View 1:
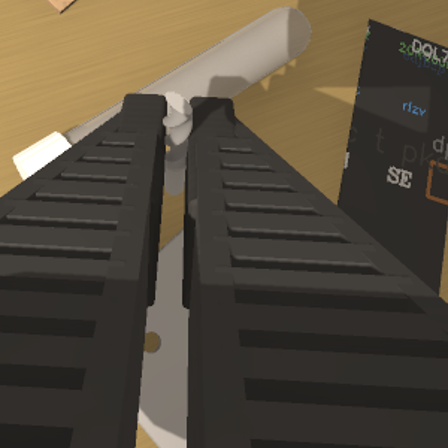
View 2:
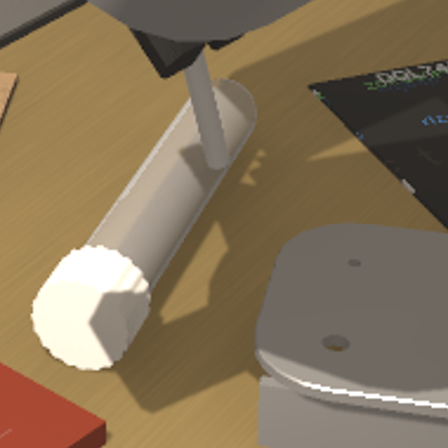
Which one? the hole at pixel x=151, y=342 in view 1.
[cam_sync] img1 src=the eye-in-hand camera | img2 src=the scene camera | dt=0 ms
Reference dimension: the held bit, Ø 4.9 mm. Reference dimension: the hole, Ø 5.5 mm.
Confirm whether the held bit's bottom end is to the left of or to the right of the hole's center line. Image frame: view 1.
Right
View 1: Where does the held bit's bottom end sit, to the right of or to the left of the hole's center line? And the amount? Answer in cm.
0.10 cm right
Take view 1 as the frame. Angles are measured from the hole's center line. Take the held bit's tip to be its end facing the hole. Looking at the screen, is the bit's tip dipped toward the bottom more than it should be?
Yes
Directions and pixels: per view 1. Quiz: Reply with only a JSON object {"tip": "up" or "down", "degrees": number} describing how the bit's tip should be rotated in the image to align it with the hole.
{"tip": "up", "degrees": 2}
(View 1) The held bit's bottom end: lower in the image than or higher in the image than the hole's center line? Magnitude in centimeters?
3.93 cm higher
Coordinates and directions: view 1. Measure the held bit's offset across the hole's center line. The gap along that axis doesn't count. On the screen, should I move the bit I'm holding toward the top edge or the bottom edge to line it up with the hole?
bottom
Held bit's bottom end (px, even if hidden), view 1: (174, 186)
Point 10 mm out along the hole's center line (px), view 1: (159, 346)
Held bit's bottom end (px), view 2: (219, 163)
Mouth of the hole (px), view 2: (335, 342)
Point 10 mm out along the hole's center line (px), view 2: (337, 300)
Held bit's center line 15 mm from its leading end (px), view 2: (204, 105)
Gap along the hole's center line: 2.20 cm
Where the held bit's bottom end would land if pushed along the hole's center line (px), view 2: (217, 253)
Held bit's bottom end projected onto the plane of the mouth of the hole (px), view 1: (155, 197)
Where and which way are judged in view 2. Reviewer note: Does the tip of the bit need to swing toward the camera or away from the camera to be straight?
The tip needs to swing 8° toward the camera.
